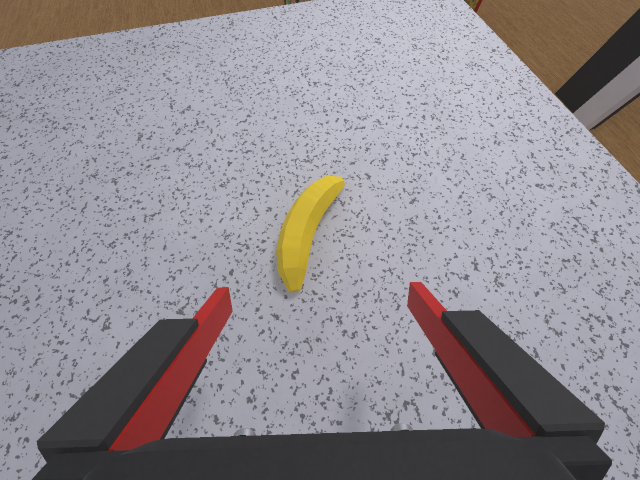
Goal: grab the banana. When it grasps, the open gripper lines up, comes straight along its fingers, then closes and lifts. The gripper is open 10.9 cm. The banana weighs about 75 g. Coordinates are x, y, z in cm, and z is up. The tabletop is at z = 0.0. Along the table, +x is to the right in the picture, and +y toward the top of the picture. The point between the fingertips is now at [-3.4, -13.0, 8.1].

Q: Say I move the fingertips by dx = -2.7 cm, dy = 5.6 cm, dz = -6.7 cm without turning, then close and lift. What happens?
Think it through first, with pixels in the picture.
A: Open fingertips: [237, 249] and [348, 246]
Their height above the table: 1.3 cm
Way in: clear.
The fingers overlap it by 2.1 cm from their tips.
Width at the pads: 3.3 cm
Once gripped, the pads press on it about 10° from head-on.
Weight: about 75 g
Center of mass: [306, 222]
The pads can hold that.
Answer: It's held firmly, and lifts cleanly.

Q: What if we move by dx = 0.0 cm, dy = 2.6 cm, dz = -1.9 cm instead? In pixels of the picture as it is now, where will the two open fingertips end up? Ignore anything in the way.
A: [245, 266] and [393, 262]

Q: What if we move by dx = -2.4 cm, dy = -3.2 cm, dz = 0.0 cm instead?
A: [181, 357] and [374, 351]
